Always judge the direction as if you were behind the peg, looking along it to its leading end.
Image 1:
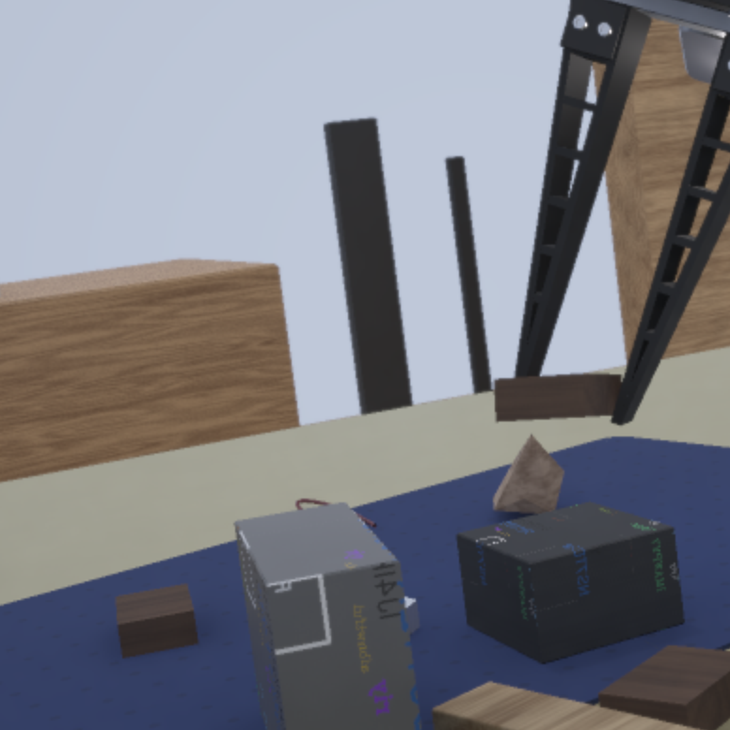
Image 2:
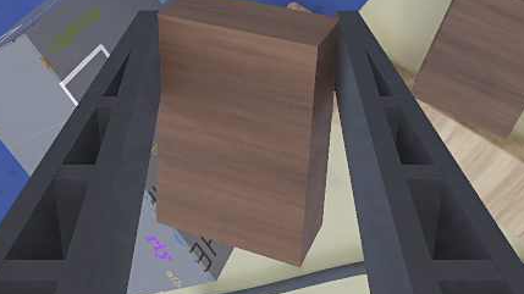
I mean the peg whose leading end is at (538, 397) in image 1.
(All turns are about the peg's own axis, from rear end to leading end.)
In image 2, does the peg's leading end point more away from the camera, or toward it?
Away
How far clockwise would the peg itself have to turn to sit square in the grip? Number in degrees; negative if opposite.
-22.6
